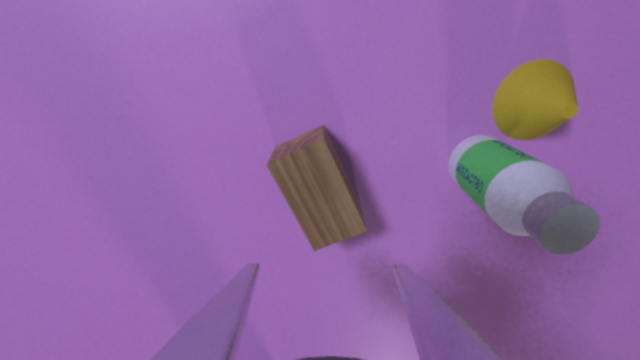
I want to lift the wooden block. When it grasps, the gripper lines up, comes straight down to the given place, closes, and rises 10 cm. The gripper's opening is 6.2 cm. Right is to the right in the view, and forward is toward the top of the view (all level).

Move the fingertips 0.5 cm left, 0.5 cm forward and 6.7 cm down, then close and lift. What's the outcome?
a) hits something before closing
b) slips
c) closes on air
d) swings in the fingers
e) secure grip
c

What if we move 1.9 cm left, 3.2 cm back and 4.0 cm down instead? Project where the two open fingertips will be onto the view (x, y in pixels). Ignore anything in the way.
(244, 268) and (345, 269)

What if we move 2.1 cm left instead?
(215, 266) and (348, 267)

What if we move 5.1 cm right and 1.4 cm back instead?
(368, 291) and (497, 292)

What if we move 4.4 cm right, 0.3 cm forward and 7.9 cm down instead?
(343, 192) and (434, 193)

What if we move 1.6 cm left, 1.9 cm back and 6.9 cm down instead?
(256, 226) and (347, 227)

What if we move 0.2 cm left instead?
(255, 266) and (388, 267)

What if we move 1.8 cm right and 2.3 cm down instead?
(301, 240) and (419, 241)

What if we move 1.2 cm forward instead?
(257, 245) and (395, 246)
